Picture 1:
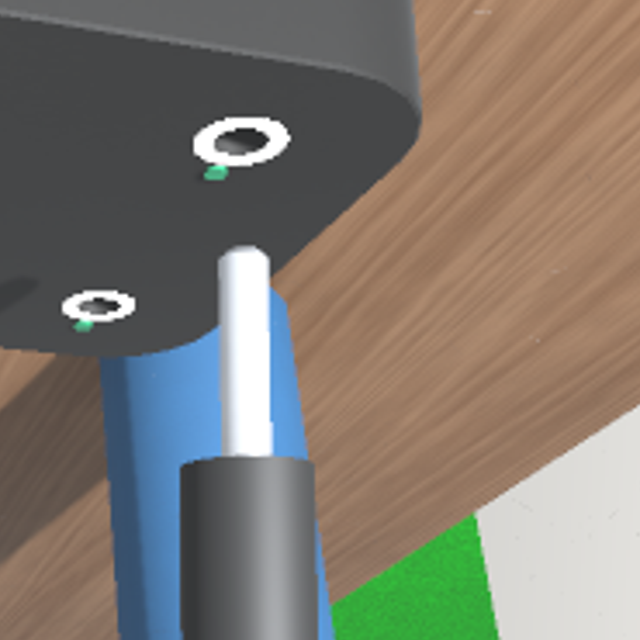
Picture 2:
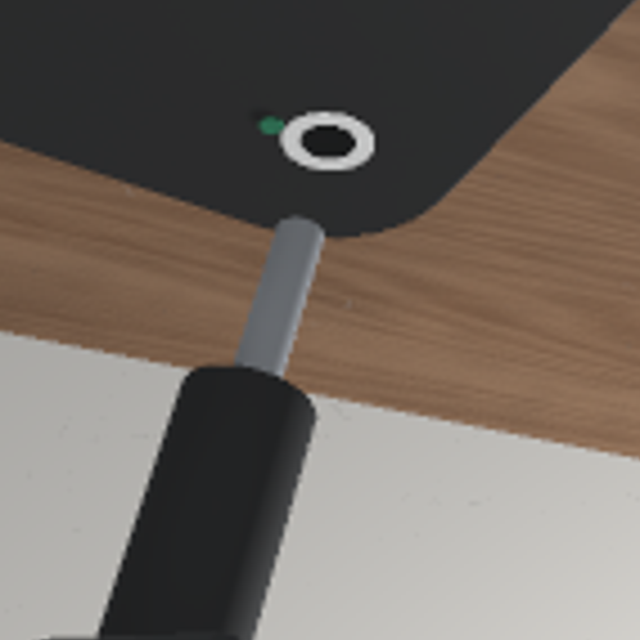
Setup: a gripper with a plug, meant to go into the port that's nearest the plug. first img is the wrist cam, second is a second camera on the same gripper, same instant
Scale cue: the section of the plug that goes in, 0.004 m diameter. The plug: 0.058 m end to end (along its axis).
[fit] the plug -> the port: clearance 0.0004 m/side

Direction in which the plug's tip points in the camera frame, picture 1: [0.01, -0.99, 0.14]
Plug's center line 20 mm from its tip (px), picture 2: (241, 423)
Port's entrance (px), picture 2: (327, 141)
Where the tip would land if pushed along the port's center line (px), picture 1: (238, 147)
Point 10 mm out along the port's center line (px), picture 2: (313, 233)
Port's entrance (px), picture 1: (240, 141)
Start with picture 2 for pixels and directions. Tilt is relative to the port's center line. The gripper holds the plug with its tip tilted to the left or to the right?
The tip is tilted to the right.
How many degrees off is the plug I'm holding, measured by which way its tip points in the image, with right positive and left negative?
6°
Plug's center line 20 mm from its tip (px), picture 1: (246, 491)
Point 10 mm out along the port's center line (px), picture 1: (245, 252)
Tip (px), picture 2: (302, 227)
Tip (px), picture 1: (242, 252)
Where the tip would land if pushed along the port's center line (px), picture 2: (316, 139)
